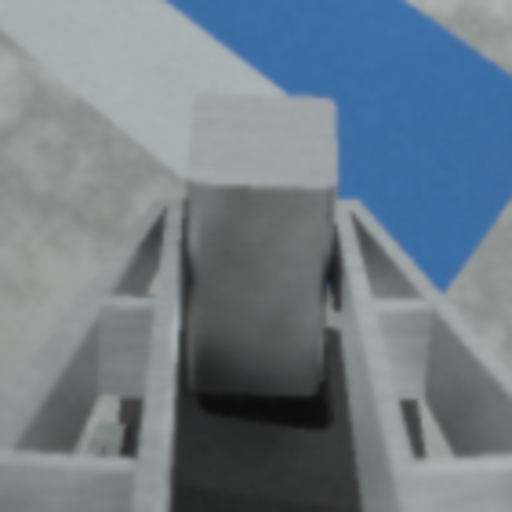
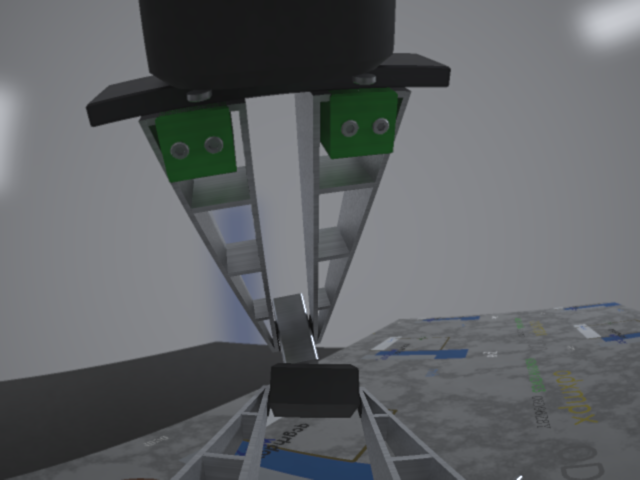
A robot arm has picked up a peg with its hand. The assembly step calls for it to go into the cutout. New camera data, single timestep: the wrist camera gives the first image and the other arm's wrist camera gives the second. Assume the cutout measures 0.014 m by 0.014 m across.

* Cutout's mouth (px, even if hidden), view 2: [306, 374]
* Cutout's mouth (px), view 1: [263, 371]

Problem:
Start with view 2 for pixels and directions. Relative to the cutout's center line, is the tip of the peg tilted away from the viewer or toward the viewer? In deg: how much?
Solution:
Away, 1°
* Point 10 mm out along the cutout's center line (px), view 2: [306, 351]
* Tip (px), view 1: [254, 347]
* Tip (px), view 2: [301, 366]
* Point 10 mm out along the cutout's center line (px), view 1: [288, 311]

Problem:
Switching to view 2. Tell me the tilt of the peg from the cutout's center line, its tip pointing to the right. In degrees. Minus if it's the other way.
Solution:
13
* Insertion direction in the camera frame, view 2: [0.00, 0.79, -0.61]
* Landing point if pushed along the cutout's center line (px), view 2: [301, 374]

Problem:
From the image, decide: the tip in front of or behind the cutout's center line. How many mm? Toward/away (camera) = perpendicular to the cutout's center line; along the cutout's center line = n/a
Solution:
Behind, 0.4 mm

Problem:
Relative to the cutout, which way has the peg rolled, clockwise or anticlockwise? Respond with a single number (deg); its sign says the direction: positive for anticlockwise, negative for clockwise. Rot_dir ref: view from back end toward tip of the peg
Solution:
-2

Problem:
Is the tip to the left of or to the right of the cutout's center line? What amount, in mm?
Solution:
Left, 1.9 mm
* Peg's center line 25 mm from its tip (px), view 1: [261, 177]
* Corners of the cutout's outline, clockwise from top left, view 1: [201, 316], [322, 336], [329, 428], [198, 408]
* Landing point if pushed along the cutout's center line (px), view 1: [246, 366]
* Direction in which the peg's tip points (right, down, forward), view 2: [0.23, 0.79, -0.57]

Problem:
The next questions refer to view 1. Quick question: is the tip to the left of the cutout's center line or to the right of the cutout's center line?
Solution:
Left

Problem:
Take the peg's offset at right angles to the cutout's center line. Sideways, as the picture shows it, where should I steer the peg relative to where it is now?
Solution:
Further right
